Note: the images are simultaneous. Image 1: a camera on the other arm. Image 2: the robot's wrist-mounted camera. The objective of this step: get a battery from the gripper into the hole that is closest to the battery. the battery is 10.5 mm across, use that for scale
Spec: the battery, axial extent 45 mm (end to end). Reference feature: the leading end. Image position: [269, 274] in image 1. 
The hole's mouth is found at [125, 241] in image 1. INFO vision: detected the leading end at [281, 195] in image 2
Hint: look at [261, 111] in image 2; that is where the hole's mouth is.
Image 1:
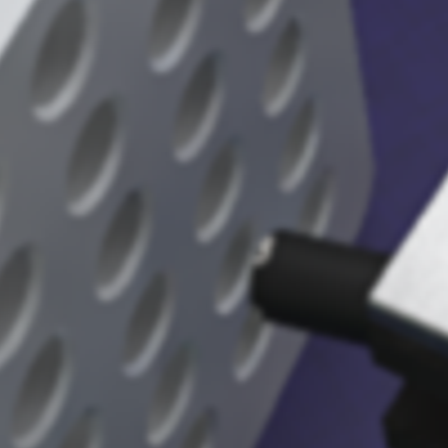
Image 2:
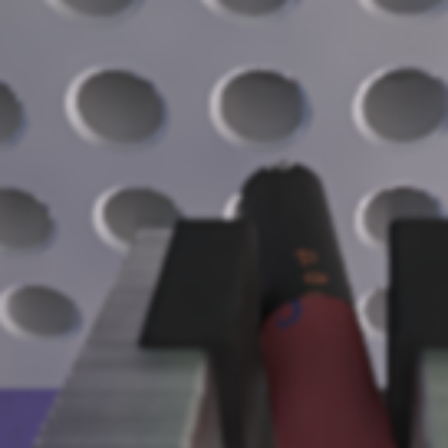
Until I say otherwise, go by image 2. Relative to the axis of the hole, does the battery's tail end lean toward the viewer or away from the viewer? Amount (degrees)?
Toward, 2 degrees
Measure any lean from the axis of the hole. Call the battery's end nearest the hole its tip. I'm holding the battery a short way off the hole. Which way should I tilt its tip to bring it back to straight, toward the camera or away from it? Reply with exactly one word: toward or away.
toward
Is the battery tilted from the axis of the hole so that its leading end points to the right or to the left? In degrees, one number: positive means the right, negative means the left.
-11
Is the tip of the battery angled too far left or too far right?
Too far left
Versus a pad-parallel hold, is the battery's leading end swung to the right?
No
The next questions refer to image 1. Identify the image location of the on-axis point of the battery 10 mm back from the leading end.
[349, 293]
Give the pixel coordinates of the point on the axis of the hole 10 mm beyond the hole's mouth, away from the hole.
[205, 268]
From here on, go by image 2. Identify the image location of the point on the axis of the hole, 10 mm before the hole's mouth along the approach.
[255, 154]
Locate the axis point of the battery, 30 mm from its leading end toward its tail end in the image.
[321, 383]
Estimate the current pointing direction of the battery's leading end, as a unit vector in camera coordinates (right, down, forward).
[-0.19, -0.62, 0.76]
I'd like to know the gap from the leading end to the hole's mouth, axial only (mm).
18.4 mm
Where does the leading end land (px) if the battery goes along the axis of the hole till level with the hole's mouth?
[290, 111]
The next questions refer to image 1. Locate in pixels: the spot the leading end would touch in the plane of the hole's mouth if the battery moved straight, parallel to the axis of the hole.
[120, 224]
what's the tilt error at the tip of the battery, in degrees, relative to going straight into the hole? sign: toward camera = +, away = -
-10°
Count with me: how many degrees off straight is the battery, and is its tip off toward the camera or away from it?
10 degrees, away from the camera.
